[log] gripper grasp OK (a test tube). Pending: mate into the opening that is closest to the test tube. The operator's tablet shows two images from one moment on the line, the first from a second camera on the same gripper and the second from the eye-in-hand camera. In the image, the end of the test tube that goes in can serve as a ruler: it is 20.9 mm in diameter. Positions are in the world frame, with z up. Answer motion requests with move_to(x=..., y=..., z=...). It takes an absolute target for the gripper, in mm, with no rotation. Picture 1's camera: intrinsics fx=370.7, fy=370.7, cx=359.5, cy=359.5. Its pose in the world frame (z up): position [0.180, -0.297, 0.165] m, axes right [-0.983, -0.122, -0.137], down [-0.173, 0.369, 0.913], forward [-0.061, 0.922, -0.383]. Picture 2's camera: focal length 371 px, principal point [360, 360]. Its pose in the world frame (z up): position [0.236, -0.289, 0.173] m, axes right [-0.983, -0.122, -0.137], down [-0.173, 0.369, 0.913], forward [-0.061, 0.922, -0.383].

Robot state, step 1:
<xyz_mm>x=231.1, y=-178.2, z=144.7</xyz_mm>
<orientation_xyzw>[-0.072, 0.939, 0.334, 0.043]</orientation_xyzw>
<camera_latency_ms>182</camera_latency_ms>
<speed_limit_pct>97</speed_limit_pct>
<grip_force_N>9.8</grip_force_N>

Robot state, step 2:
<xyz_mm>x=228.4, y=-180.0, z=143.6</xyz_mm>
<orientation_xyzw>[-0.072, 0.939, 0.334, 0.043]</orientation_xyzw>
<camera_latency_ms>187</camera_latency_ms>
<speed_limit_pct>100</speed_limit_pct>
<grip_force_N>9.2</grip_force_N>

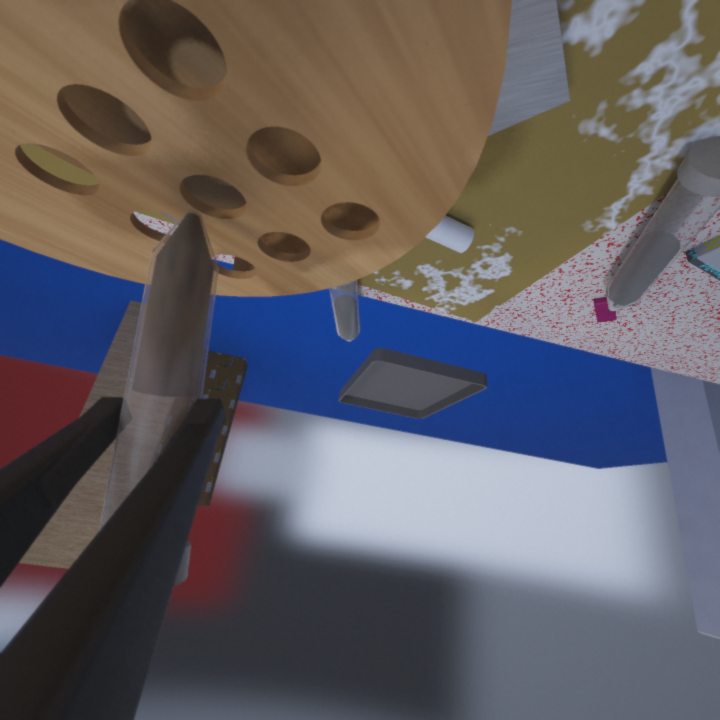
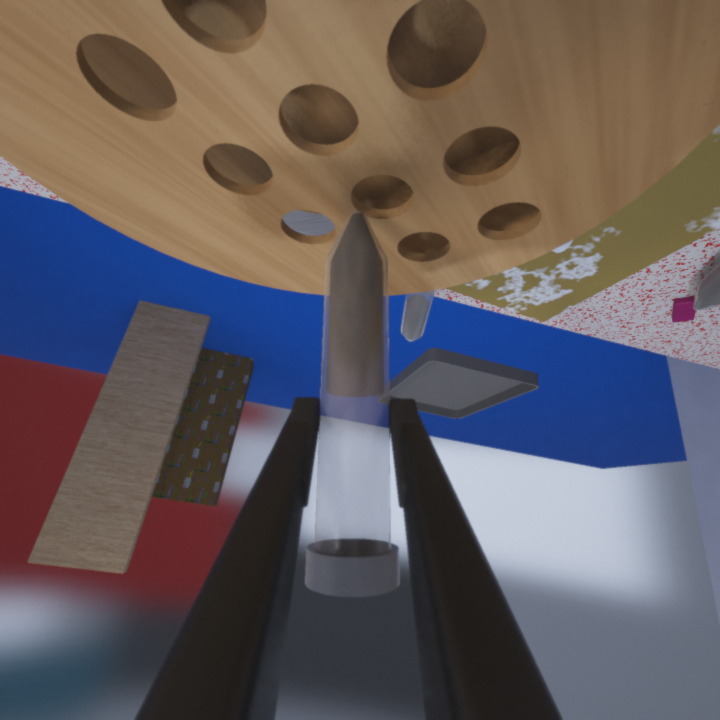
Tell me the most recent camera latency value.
187 ms
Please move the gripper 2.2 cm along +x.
move_to(x=250.4, y=-180.0, z=143.6)
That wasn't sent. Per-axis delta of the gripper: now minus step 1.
x=-2.7, y=-1.8, z=-1.1
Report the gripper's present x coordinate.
228.4 mm
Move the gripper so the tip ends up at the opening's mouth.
move_to(x=221.0, y=-185.5, z=139.6)
